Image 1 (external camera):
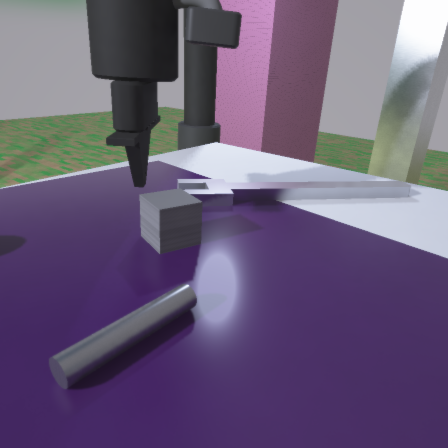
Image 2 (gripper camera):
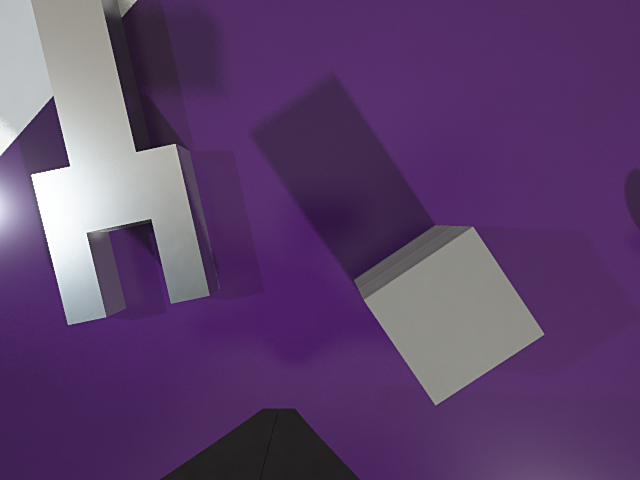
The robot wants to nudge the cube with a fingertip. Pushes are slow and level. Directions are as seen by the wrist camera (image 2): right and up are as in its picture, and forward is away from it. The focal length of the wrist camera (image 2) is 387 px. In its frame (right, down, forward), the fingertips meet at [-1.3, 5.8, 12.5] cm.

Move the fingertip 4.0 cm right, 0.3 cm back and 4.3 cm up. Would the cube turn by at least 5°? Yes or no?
Yes

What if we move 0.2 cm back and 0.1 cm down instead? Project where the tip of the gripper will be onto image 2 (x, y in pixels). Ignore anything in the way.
[278, 427]

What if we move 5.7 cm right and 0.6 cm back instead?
[463, 430]
